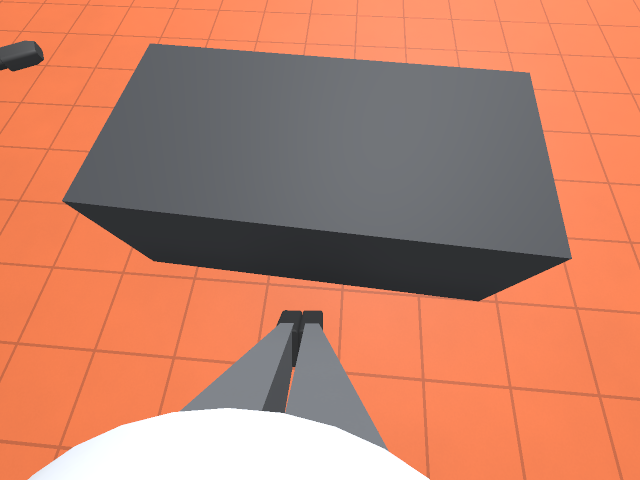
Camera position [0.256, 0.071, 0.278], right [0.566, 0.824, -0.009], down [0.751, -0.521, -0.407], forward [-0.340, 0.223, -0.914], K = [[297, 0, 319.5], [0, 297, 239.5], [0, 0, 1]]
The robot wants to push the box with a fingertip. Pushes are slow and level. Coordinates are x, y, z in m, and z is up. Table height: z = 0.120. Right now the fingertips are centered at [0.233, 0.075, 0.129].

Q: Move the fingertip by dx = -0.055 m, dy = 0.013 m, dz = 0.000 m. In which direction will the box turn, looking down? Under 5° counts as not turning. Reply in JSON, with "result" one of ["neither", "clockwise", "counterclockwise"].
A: {"result": "clockwise"}

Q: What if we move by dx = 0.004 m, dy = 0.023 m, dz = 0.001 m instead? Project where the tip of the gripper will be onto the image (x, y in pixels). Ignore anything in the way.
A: [345, 304]

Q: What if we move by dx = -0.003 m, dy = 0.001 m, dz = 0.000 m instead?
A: [299, 319]

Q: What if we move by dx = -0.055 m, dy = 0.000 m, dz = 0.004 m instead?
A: [245, 237]
